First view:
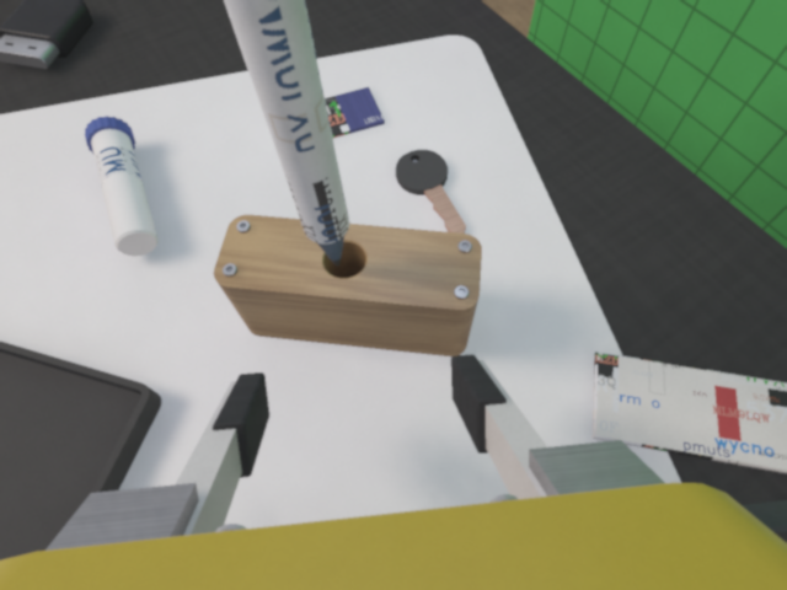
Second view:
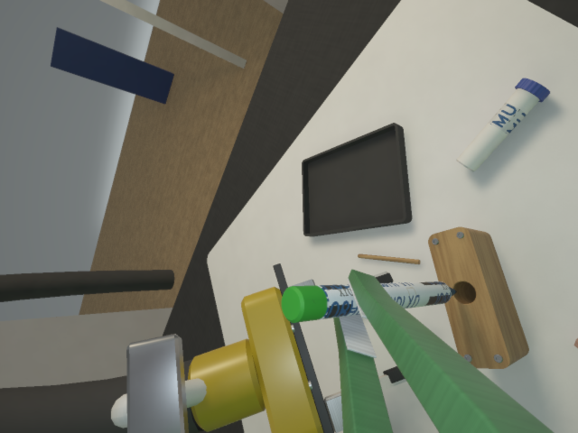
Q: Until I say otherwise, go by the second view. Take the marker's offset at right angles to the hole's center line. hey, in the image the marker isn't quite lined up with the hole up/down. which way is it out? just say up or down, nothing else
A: up
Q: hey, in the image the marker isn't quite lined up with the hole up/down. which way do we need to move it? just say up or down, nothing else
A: down
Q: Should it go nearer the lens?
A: Yes
